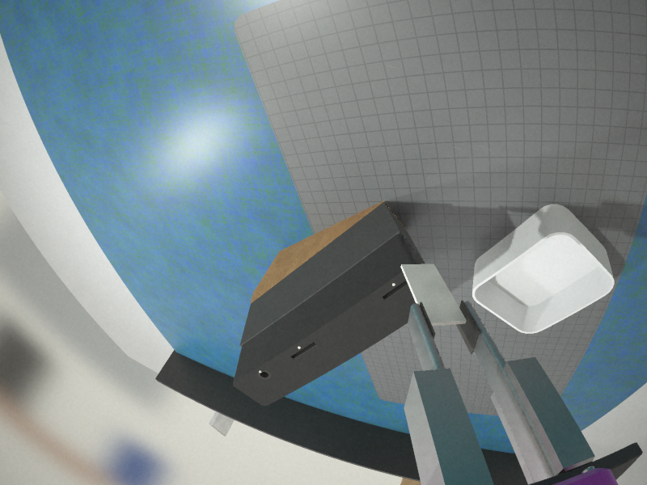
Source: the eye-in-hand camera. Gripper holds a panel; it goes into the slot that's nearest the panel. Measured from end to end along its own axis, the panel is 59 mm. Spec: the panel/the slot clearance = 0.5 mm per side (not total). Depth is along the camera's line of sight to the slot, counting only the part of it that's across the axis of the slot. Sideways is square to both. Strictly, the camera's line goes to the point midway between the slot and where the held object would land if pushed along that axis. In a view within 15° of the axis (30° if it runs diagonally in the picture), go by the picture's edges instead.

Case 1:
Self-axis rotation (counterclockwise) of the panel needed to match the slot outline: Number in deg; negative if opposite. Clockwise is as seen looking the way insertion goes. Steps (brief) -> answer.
Across its tip, its midline runs from [400, 265] to [433, 265]
Matched to the slot, that would run from [403, 275] to [431, 255]
So it's rolled about 41° clockwise
Final answer: +41
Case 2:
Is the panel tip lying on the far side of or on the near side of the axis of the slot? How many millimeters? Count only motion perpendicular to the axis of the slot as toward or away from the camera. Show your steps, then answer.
Tip at [417, 265], slot at [397, 288]
Gap along the axis ≈ 1.1 mm
Pushed straight in, it lands at [417, 264]
Its miss has a component of 14.2 px to the near side
Scale that way ≈ 1.27 px/mm
Offset = 14.2 / 1.27 = 11.2 mm
Final answer: 11.2 mm to the near side
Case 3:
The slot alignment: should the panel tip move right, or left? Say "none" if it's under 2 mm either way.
left
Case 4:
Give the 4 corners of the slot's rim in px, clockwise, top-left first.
[382, 297], [410, 277], [412, 280], [384, 299]
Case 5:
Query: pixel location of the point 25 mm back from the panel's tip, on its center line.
[428, 286]
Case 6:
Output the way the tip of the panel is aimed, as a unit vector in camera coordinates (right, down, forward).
[-0.02, -0.43, 0.90]
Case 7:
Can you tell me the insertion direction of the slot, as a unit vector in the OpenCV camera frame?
[-0.02, -0.43, 0.90]
